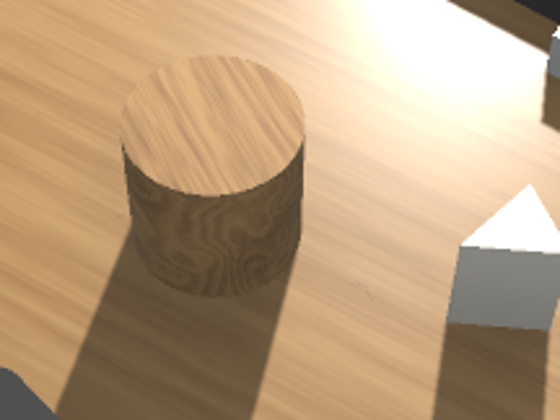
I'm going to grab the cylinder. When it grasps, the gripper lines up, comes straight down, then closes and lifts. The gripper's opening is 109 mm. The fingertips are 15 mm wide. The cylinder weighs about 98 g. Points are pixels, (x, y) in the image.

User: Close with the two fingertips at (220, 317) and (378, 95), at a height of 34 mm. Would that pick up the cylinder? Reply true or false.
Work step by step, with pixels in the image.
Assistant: Way in: clear.
The fingers overlap it by 23 mm from their tips.
They meet a corner or a slope.
That's too steep for friction to hold.
Answer: false
